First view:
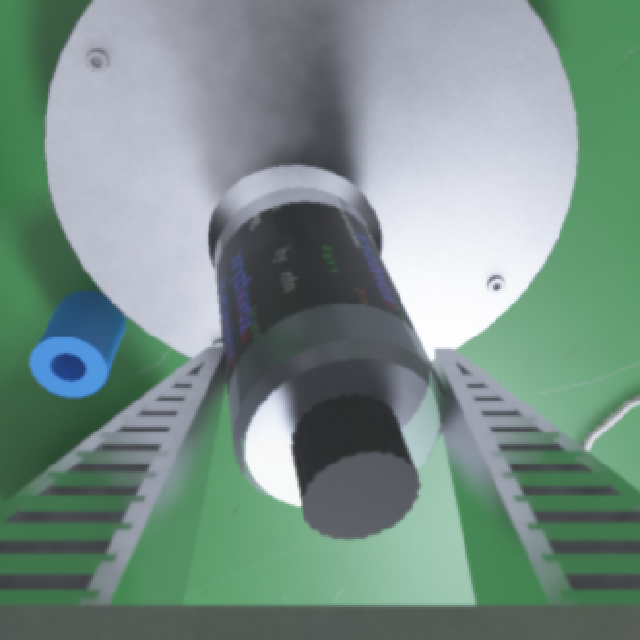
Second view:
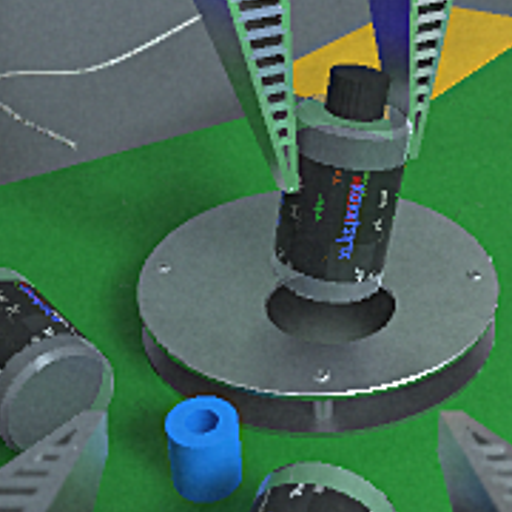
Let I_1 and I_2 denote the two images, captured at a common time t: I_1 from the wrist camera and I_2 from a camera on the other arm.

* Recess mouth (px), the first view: [295, 244]
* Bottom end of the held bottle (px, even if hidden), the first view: [293, 253]
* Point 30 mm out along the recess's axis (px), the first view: [289, 319]
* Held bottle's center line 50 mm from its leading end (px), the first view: [335, 404]
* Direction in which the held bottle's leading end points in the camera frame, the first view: [-0.19, -0.42, 0.89]
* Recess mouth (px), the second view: [329, 302]
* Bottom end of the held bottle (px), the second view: [325, 277]
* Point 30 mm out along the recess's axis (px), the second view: [328, 224]
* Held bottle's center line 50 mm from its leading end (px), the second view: [350, 134]
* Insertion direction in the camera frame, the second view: [0.04, 0.87, 0.49]
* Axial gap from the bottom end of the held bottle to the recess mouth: 9 mm
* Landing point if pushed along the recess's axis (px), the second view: [325, 298]
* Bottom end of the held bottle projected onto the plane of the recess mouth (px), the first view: [294, 234]

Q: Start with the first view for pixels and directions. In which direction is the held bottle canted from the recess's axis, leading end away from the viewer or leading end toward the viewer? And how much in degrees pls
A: Away, 1.1°

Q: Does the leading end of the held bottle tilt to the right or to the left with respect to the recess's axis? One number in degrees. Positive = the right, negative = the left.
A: -10.9

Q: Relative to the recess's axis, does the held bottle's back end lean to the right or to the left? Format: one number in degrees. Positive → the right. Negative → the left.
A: 10.9

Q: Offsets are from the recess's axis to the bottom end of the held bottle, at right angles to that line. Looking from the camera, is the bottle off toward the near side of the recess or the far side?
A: Near side

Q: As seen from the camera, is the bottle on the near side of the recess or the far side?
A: near

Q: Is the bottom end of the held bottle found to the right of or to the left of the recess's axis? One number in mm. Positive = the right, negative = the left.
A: 0

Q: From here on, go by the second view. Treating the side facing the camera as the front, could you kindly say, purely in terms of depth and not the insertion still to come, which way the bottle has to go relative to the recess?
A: Toward the front

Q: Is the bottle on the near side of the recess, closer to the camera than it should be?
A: No
